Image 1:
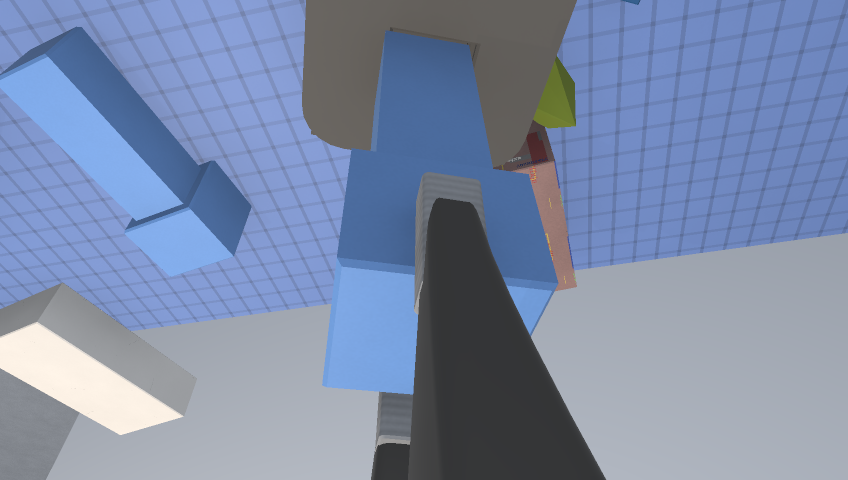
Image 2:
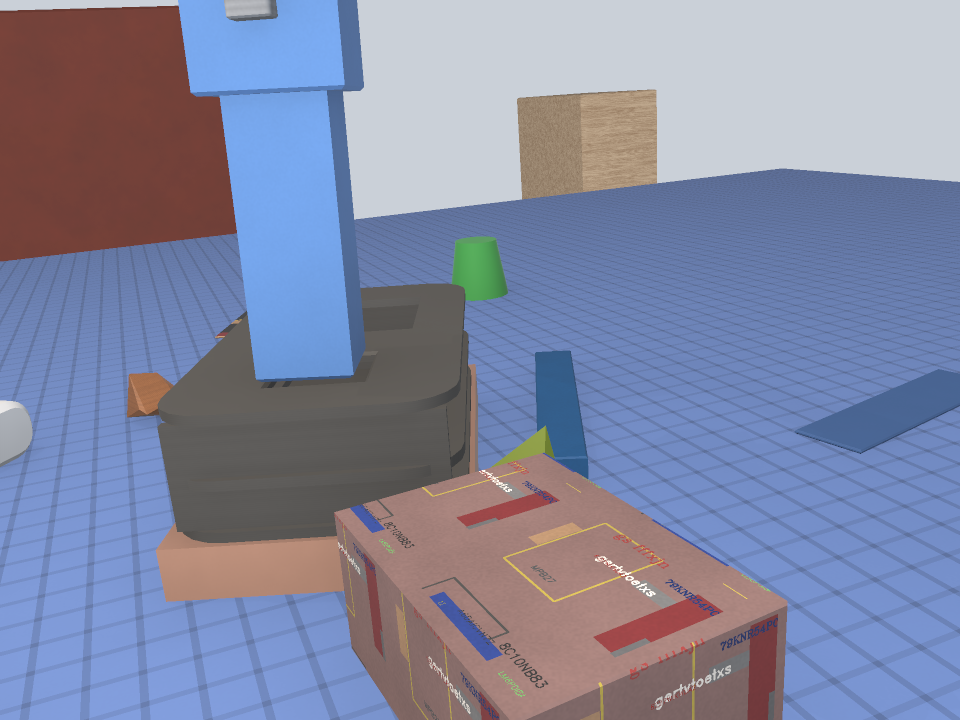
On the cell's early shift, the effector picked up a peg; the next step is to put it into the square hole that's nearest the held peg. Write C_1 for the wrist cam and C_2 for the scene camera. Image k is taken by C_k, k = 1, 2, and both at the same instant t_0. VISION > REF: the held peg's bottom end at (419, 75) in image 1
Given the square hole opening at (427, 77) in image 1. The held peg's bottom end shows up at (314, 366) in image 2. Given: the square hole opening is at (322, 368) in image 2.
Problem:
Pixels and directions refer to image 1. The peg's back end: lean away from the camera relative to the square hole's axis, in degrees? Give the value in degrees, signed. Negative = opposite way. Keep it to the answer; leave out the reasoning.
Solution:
0
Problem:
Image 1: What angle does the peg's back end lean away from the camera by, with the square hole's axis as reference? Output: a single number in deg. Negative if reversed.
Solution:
0
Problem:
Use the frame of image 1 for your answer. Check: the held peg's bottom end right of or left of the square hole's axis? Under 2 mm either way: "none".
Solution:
Left
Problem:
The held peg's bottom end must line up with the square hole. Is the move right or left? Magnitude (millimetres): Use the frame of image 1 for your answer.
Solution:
3 mm right
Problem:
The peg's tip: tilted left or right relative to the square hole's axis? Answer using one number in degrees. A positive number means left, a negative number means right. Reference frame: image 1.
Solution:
1
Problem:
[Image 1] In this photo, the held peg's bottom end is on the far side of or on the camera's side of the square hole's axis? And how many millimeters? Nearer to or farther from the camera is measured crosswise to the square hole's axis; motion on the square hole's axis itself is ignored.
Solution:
1 mm to the camera's side
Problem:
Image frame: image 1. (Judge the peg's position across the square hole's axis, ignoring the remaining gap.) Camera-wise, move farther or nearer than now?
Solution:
Farther
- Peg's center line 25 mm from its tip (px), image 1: (421, 112)
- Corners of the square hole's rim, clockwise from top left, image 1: (392, 30), (477, 46), (457, 119), (381, 106)
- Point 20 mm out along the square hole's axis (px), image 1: (427, 107)
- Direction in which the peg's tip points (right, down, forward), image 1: [-0.02, -0.68, 0.73]
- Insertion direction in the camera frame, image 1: [0.00, -0.68, 0.73]
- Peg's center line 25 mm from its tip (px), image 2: (305, 284)
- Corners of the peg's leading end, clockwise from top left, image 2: (281, 356), (361, 353), (350, 378), (261, 382)
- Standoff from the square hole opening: 1 mm
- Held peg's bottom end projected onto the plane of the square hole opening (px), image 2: (314, 368)
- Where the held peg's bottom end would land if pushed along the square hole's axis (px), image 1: (419, 74)
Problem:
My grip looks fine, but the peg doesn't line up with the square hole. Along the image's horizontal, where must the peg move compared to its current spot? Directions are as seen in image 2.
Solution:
To the right of it.
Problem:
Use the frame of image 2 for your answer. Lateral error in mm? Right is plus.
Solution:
-2 mm
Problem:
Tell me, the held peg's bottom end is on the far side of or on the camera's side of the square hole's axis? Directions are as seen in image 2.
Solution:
Far side
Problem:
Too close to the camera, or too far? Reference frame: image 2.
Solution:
Too far.
